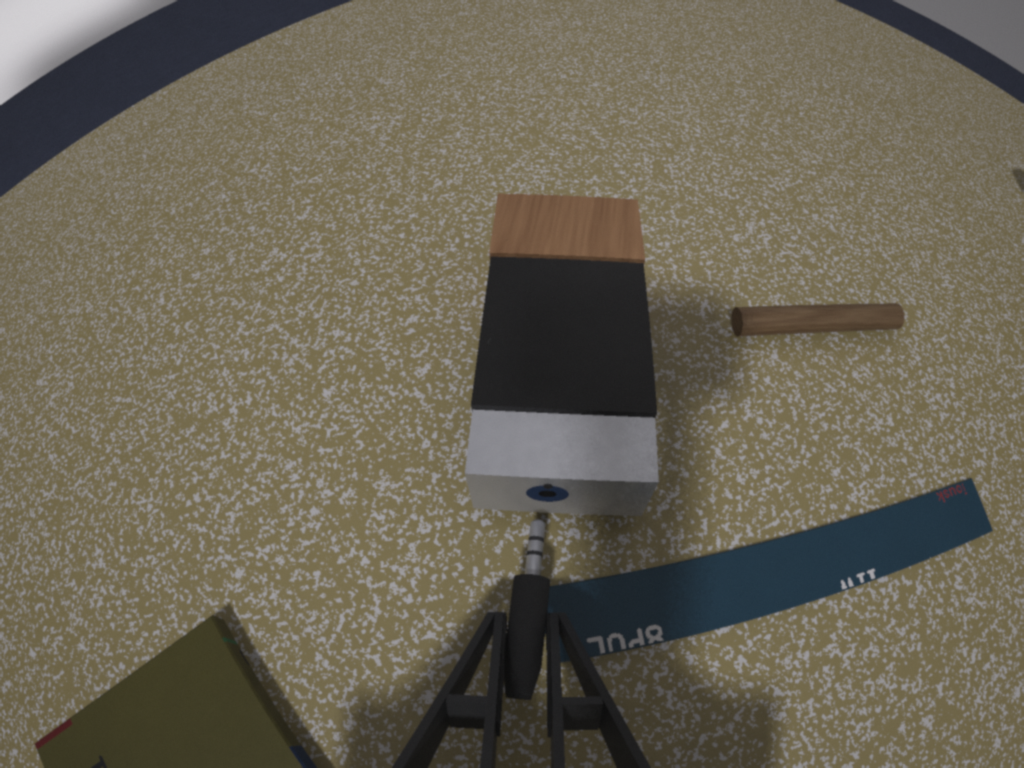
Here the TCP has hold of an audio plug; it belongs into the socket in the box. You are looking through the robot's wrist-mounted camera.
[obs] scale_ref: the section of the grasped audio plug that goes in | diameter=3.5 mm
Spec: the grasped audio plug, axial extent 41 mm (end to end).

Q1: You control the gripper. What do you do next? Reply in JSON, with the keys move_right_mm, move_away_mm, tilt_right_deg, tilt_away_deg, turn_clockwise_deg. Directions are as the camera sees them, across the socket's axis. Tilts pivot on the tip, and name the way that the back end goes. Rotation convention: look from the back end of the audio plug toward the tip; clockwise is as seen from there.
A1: {"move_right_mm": 1.8, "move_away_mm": -4.1, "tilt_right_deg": 2, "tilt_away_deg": 2, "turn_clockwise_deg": 0}
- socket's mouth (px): [547, 493]
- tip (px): [538, 521]
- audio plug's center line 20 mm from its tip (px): [529, 605]
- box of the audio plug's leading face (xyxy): [532, 519, 543, 523]
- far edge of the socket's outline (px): [547, 497]
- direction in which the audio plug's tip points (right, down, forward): [0.12, -0.81, 0.57]
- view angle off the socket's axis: 68 degrees
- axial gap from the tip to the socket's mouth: 5.4 mm
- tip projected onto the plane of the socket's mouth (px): [539, 500]
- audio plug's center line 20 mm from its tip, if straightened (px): [533, 606]
